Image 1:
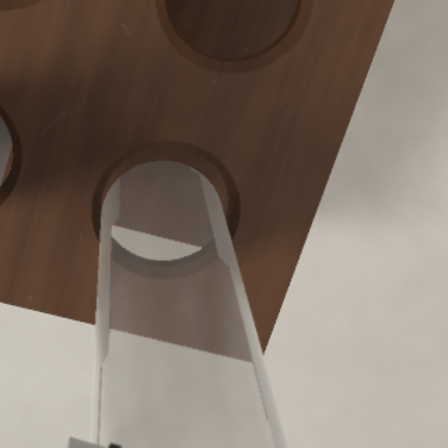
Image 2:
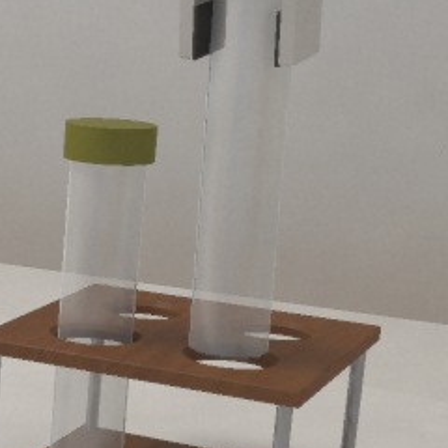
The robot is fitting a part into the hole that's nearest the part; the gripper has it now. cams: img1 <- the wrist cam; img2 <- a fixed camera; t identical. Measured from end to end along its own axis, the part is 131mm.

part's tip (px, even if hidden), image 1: [161, 216]
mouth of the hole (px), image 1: [166, 211]
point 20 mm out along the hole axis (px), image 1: [173, 251]
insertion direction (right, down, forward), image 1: [-0.03, -0.29, 0.96]
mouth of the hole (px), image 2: [230, 356]
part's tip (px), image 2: [228, 350]
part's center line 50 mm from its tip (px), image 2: [239, 200]
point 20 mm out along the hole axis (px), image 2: [236, 297]
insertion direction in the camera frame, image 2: [-0.04, 0.97, 0.24]
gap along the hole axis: 0.2 cm
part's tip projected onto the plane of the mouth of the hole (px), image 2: [227, 355]
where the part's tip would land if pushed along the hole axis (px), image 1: [161, 212]
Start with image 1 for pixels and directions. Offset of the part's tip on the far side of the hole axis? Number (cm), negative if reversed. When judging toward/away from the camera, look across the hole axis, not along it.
0.0
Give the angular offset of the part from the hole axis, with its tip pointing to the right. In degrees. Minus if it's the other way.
+1.1
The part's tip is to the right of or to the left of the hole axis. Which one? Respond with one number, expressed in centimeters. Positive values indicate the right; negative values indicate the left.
-0.1
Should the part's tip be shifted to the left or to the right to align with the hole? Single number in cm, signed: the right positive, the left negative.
+0.1
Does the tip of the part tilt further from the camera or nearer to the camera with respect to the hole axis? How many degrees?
further, 0.6°
